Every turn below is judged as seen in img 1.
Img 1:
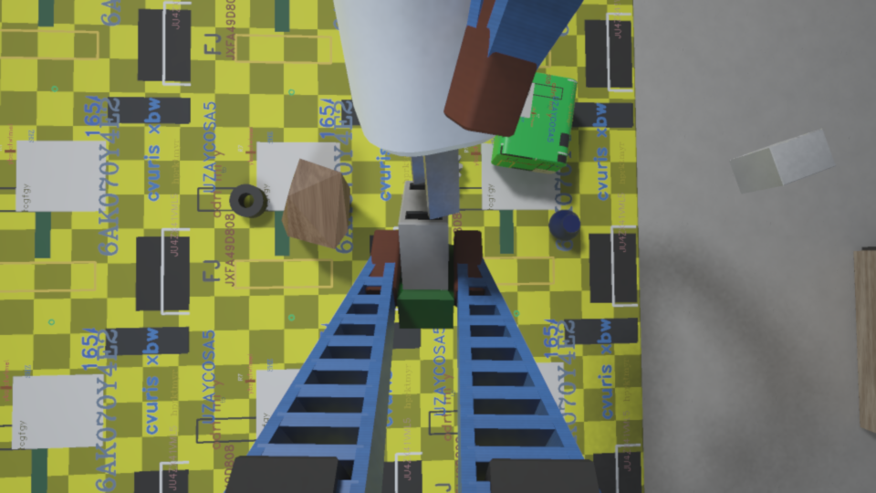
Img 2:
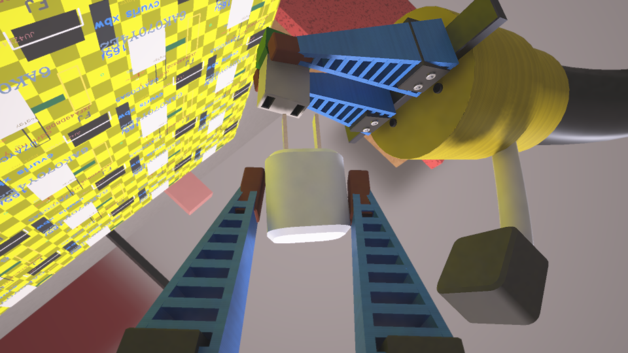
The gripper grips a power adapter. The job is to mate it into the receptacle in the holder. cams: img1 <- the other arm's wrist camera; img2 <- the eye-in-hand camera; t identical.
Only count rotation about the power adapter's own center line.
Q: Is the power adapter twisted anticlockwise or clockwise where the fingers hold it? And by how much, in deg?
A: clockwise, 9°
